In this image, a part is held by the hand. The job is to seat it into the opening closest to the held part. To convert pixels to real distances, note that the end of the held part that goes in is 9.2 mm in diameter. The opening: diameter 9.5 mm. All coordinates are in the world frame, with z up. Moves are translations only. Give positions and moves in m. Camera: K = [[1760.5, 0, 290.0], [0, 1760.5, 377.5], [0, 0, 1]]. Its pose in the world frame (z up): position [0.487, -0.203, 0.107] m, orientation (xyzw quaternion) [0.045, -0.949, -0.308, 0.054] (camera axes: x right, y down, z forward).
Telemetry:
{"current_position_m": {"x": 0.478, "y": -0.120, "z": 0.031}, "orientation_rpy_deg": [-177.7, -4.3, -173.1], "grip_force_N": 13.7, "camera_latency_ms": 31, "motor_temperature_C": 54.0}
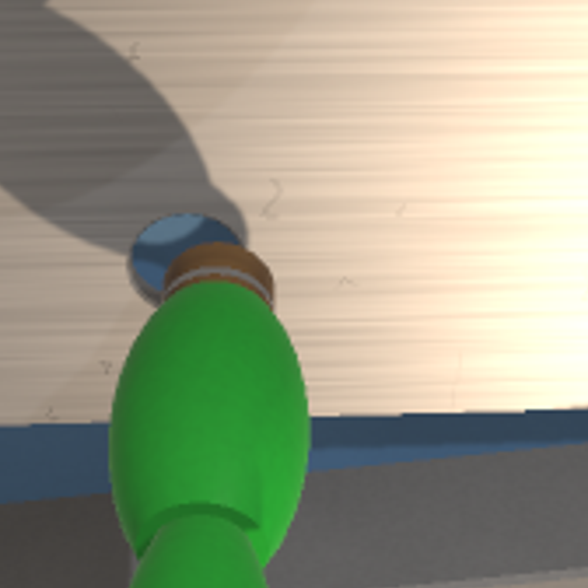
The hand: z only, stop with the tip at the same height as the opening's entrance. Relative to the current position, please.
{"x": 0.000, "y": 0.000, "z": -0.003}
